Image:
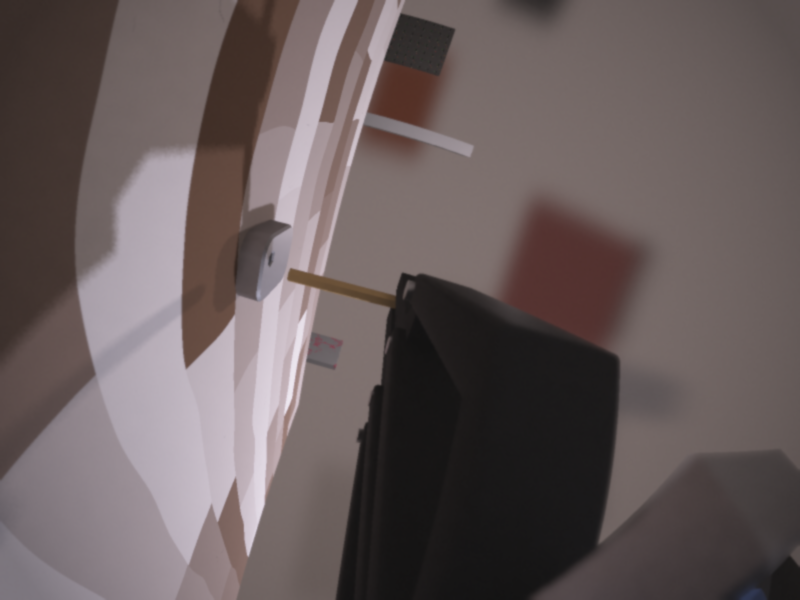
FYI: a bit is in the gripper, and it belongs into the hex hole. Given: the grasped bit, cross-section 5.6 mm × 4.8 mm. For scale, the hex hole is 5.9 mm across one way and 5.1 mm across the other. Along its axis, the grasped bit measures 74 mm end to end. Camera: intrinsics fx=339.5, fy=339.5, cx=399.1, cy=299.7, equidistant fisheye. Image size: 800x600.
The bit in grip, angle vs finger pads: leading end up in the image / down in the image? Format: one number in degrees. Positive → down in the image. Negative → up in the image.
1
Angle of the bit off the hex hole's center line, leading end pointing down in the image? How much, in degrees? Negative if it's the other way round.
1
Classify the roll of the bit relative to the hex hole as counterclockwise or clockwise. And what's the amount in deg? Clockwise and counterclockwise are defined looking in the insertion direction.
Can't tell exactly from this view: somewhere between 21 degrees clockwise and 12 degrees counterclockwise. I'd look again from closer, or from another side.
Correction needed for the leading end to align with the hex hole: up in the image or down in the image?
up
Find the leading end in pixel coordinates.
[288, 274]
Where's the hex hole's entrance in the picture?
[271, 258]
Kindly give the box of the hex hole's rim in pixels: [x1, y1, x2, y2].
[268, 252, 274, 265]
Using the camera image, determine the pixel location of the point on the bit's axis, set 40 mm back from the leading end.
[388, 300]
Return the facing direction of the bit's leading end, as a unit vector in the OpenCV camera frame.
[-0.96, -0.25, -0.13]
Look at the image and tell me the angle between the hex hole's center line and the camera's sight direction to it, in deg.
74 degrees
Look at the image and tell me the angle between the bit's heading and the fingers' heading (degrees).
91 degrees
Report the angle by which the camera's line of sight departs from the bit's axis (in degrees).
78 degrees
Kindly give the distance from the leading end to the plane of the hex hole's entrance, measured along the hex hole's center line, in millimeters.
8.3 mm
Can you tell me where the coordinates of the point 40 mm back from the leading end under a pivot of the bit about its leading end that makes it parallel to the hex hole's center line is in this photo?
[387, 302]
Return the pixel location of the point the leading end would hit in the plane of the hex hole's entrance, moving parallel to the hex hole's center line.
[269, 268]
